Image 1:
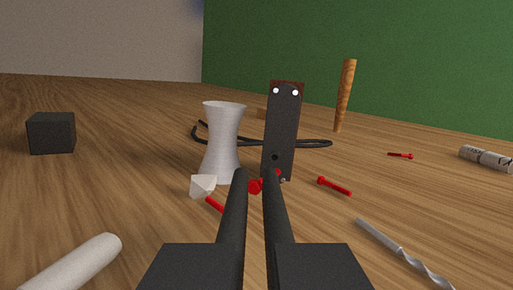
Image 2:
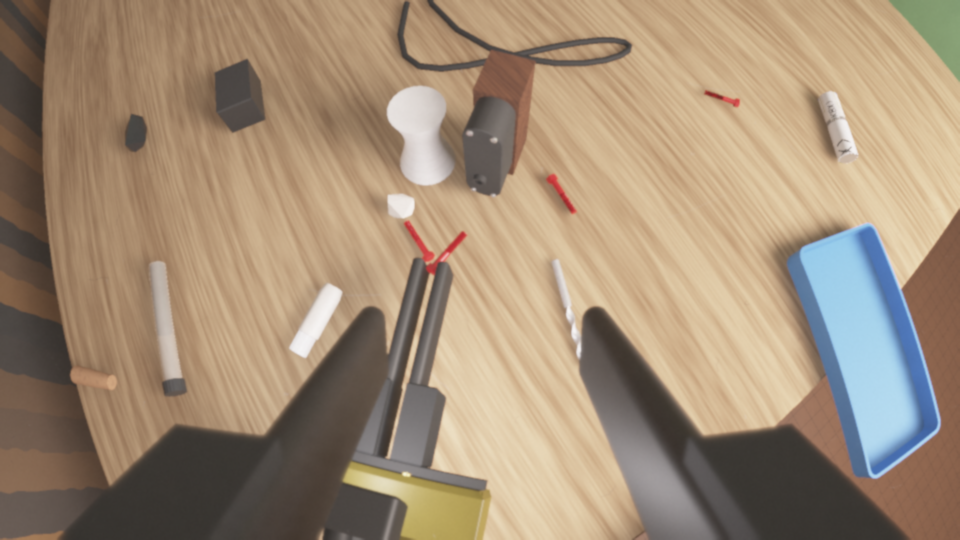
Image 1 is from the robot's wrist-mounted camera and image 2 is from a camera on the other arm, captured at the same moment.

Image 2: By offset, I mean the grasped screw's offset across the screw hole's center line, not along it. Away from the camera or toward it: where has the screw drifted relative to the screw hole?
Toward it

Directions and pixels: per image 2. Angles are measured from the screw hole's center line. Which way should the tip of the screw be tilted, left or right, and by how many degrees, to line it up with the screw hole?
Left, 20.3 degrees

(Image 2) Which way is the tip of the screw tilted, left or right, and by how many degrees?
Right, 20.3 degrees

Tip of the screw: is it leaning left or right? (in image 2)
Right.

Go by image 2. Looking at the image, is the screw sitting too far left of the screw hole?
No
